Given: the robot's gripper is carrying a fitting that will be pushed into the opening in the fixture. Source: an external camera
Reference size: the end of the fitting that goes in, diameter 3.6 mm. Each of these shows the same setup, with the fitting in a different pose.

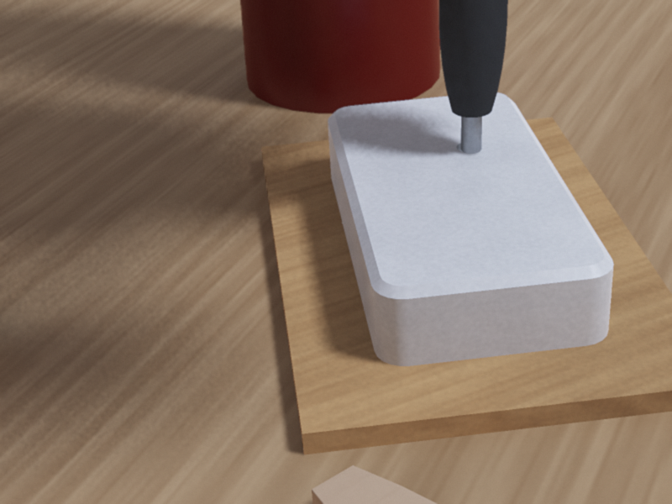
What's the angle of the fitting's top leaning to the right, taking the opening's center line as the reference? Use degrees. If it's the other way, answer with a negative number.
0.5

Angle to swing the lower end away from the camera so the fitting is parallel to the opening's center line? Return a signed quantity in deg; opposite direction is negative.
1.1

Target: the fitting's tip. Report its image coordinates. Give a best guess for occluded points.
(471, 149)

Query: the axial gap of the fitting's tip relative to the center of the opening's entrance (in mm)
0

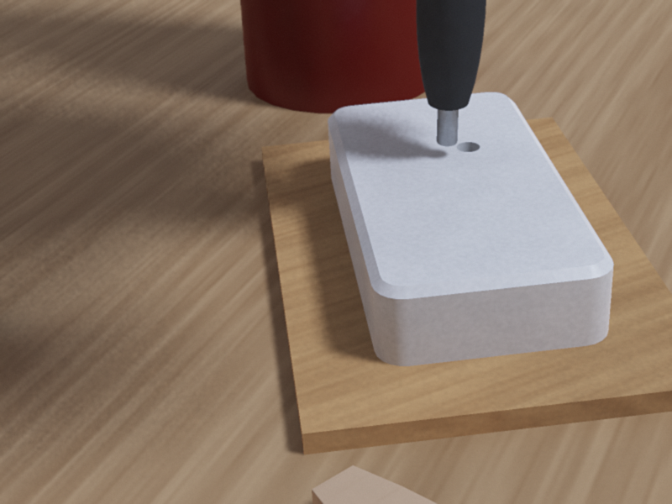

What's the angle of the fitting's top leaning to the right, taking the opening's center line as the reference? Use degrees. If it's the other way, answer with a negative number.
1.9

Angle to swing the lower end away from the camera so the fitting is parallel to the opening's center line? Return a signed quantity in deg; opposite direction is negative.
-0.6

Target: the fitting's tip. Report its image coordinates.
(446, 141)

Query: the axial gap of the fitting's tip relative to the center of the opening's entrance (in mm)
3

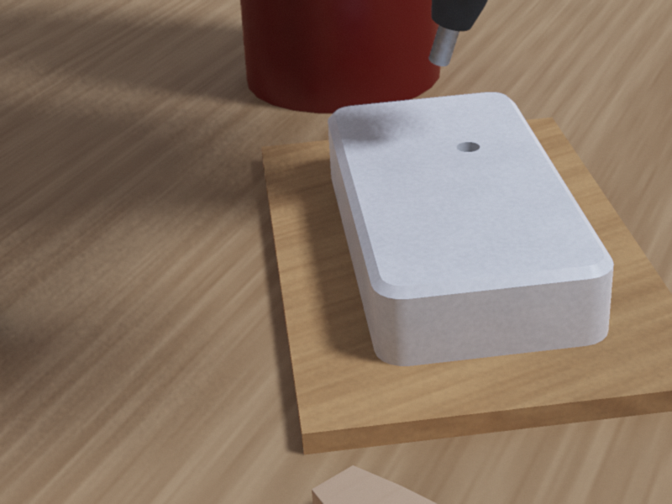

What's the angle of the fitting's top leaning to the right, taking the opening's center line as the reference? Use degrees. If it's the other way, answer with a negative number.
16.7

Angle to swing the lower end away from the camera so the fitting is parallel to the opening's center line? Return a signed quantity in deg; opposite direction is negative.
-3.9

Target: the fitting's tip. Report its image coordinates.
(438, 61)

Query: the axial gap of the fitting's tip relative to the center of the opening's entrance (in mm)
16

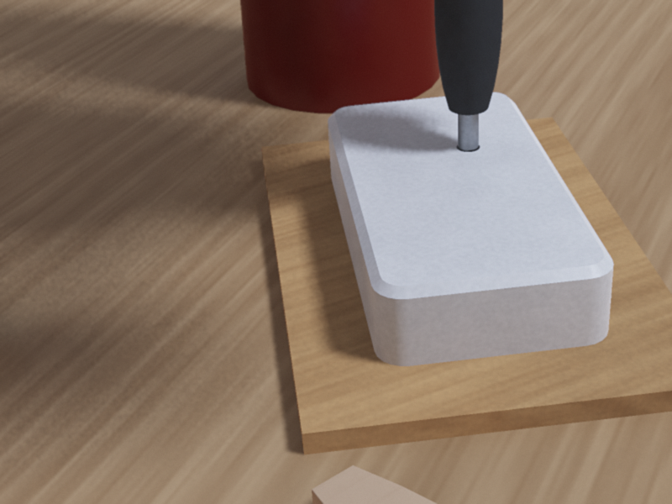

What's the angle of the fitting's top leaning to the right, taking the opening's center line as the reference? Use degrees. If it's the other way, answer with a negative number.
0.0

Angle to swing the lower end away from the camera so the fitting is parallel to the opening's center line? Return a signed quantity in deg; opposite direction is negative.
0.0

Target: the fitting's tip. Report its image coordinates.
(468, 146)

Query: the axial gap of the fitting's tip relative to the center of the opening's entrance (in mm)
0

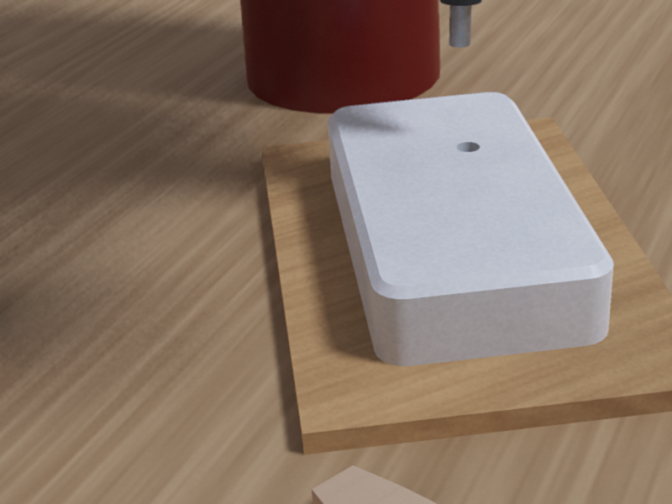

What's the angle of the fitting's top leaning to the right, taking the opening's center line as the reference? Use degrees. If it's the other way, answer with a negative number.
1.5

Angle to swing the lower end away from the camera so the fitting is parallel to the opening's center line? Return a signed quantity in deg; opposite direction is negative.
6.2

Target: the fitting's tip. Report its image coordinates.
(459, 45)

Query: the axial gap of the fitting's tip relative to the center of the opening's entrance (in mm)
17

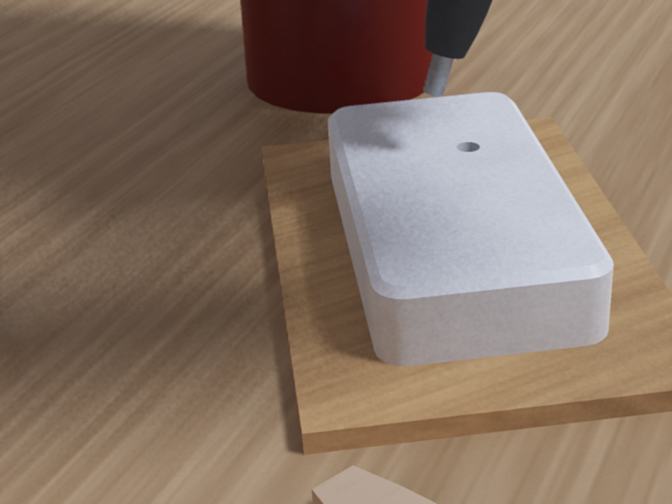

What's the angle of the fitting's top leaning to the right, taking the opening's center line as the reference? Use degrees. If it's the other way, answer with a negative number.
15.5

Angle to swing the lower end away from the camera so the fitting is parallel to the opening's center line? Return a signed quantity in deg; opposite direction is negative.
5.1

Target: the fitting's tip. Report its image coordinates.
(433, 92)

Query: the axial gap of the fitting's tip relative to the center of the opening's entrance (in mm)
11

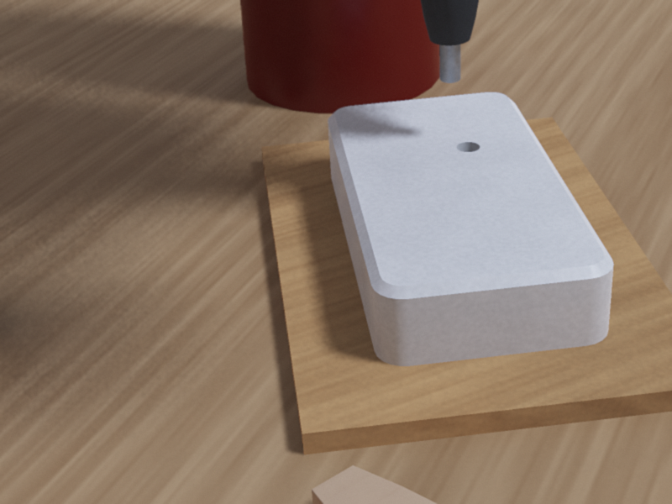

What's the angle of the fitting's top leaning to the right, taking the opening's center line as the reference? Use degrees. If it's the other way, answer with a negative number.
0.0

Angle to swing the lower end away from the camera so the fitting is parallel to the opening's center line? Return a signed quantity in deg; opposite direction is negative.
0.0

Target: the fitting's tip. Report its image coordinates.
(450, 79)

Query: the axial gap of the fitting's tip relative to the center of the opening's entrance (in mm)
11
